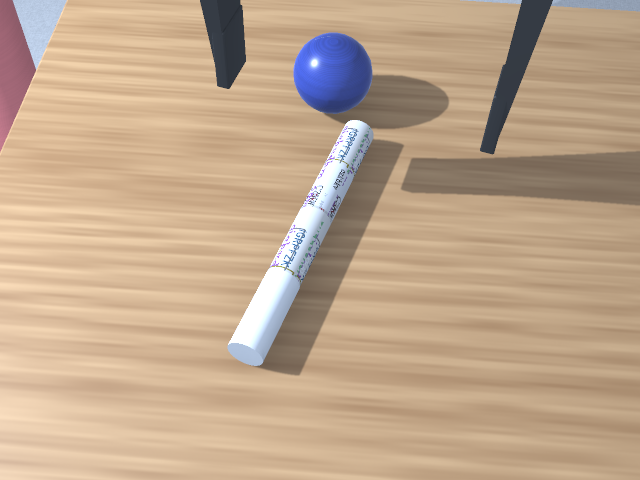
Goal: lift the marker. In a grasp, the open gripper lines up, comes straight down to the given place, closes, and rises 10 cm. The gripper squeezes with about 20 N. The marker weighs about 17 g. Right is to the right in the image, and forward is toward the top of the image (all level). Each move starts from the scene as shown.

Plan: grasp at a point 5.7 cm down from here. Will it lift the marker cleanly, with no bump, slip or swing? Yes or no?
Yes

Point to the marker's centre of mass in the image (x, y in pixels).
[307, 231]

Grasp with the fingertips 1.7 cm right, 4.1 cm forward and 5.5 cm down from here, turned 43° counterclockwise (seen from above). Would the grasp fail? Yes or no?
Yes

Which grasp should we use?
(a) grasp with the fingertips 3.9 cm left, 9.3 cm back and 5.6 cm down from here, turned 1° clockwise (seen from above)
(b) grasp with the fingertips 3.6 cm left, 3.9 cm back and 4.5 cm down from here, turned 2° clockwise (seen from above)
(a)
